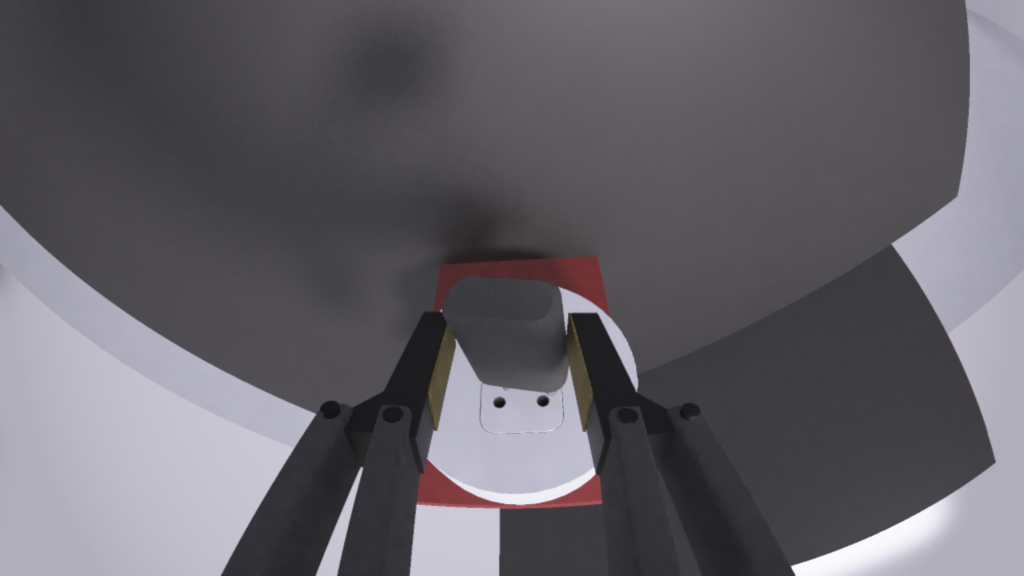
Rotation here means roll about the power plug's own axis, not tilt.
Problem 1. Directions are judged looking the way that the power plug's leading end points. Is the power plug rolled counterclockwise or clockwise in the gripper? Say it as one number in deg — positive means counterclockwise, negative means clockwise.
-13.0
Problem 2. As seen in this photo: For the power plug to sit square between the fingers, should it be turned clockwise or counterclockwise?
counterclockwise
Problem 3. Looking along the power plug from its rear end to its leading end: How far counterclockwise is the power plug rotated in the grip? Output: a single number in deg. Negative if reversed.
-13.0
